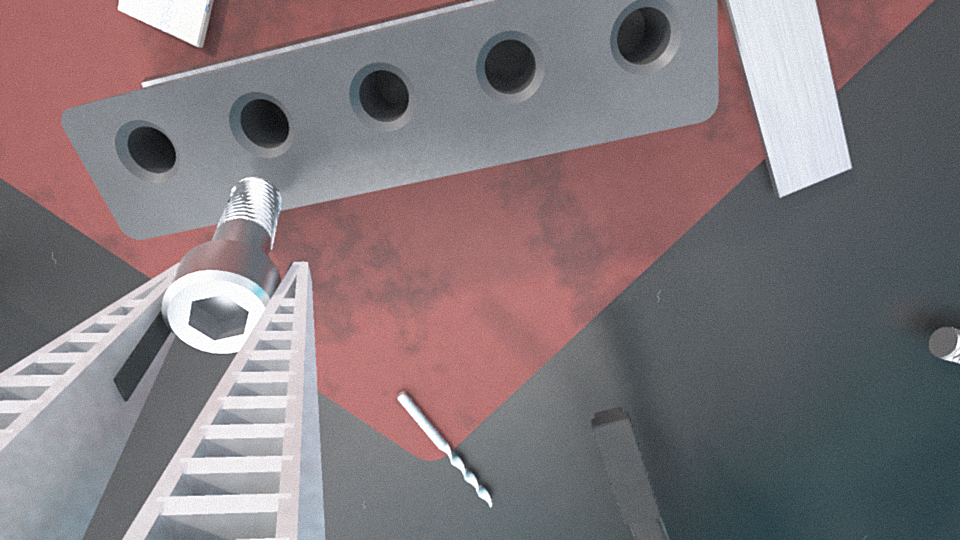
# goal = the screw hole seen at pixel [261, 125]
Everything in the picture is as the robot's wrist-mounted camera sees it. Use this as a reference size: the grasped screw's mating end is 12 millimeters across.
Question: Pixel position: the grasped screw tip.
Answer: [257, 197]
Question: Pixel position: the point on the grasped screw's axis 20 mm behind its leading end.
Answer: [244, 236]
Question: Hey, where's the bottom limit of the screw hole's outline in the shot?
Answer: [266, 150]
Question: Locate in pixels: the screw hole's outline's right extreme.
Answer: [286, 126]
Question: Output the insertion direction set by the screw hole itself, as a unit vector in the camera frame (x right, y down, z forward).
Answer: [0.02, -0.47, 0.88]
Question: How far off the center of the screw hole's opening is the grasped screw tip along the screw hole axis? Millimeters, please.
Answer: 10.7 mm
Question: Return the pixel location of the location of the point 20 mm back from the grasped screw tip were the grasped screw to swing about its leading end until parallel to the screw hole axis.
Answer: [222, 228]
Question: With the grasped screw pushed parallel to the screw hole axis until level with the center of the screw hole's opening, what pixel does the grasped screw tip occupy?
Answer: [272, 184]
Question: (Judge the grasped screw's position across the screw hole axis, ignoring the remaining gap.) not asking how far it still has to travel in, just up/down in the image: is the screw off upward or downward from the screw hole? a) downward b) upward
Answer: a
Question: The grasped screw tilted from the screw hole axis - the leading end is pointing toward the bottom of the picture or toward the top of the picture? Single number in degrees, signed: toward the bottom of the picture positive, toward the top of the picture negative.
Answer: -6
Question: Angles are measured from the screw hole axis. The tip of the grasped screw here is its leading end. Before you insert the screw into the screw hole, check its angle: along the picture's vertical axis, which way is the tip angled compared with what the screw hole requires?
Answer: Up
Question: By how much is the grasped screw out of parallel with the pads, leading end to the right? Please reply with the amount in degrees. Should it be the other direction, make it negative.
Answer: -8
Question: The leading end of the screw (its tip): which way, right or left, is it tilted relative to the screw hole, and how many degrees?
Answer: Left, 12°
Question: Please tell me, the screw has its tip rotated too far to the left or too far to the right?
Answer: Too far to the left.
